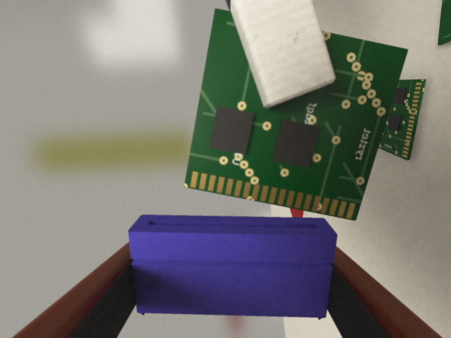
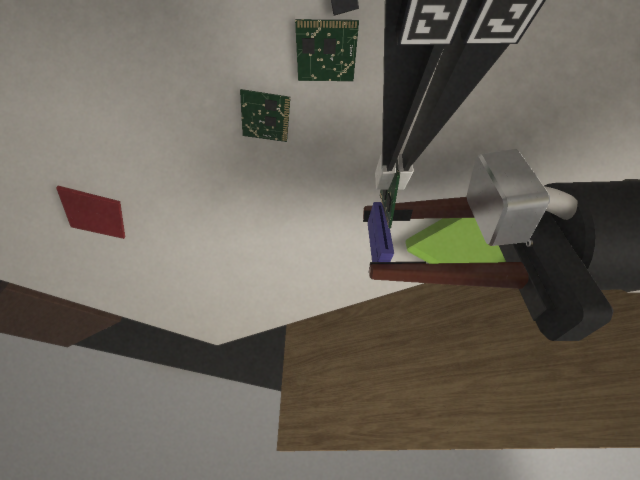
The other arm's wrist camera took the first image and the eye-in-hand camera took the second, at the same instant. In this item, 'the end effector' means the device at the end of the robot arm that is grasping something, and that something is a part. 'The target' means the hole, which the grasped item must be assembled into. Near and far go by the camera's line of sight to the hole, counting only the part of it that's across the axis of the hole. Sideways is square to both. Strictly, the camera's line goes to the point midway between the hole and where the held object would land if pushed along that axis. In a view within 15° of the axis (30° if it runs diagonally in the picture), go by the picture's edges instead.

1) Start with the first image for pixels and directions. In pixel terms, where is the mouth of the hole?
(231, 224)
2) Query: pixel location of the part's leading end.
(269, 203)
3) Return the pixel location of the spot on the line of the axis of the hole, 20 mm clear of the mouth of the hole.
(233, 141)
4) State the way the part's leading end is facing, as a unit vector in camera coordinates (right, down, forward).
[-0.20, 0.97, 0.17]
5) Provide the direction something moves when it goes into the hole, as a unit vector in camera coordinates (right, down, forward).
[-0.01, 0.97, 0.26]
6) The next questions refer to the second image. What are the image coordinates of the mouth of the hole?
(383, 225)
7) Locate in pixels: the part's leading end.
(384, 210)
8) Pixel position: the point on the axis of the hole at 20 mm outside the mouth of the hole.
(390, 204)
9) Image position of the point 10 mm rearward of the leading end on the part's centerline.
(386, 198)
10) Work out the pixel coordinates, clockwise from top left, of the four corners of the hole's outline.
(378, 205), (381, 205), (388, 249), (385, 249)
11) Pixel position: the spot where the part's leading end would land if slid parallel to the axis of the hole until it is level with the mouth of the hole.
(382, 216)
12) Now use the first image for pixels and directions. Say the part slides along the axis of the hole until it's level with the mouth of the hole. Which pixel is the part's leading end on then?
(268, 226)
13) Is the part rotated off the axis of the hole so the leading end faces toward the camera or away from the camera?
Toward
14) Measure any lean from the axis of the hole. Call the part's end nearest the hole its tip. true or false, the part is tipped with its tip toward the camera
true
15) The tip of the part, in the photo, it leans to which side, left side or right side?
left
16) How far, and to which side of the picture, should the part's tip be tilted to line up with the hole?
10° to the right
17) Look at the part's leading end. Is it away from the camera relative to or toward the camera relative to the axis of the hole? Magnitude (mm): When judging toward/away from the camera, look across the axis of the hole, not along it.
0 mm
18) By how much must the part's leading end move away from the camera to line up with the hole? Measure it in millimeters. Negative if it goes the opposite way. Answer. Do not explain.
0
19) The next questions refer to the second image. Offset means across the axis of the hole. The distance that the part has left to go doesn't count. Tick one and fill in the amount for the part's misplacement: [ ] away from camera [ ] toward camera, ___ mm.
Away from camera, 8 mm
